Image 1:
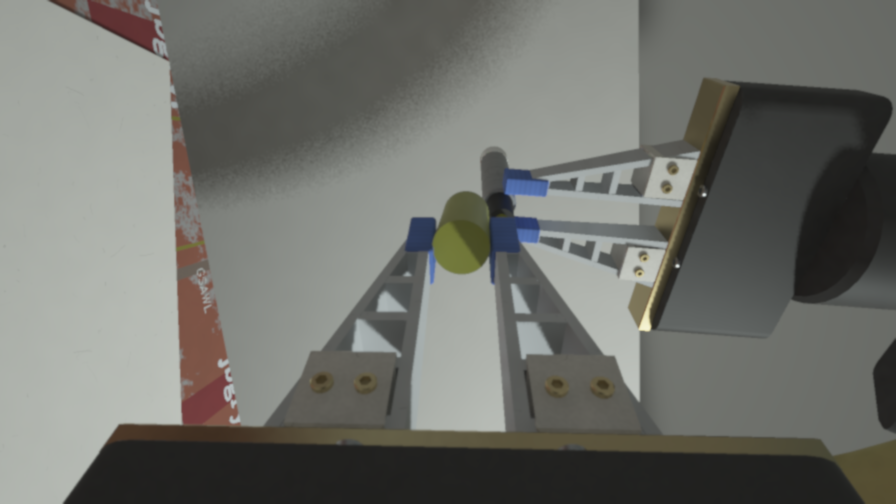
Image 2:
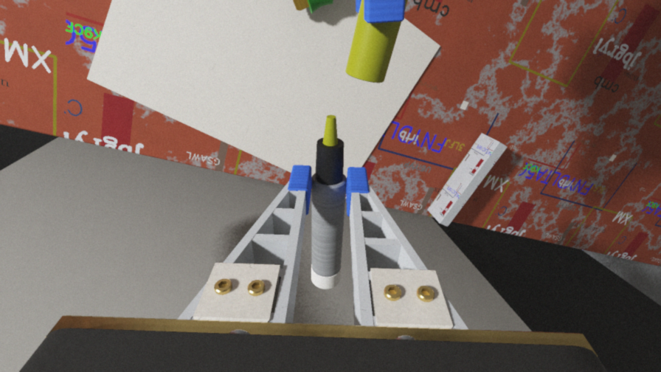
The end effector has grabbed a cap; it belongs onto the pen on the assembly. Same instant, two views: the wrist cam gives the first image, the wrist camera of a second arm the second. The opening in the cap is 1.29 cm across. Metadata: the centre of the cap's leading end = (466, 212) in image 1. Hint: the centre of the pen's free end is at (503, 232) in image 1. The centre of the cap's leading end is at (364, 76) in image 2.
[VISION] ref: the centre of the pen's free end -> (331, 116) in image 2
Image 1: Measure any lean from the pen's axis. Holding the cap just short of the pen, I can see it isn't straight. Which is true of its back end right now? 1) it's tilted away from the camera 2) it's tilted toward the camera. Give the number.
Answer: 2
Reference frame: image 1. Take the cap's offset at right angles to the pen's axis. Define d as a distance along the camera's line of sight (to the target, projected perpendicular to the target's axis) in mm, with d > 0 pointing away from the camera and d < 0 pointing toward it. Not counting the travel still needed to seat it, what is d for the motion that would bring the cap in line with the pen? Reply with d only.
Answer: 15.0
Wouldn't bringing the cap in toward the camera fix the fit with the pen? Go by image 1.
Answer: No
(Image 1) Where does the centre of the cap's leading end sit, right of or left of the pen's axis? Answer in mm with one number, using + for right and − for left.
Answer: -13.4
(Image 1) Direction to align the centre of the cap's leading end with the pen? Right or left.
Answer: right
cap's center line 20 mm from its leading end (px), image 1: (463, 228)
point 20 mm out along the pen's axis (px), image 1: (506, 259)
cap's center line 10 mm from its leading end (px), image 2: (371, 50)
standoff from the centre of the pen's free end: 11.2 mm
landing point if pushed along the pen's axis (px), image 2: (362, 103)
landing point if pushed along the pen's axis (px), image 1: (466, 200)
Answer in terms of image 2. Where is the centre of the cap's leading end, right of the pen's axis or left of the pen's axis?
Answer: right
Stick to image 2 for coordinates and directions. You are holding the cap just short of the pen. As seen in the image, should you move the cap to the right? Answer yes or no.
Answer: No
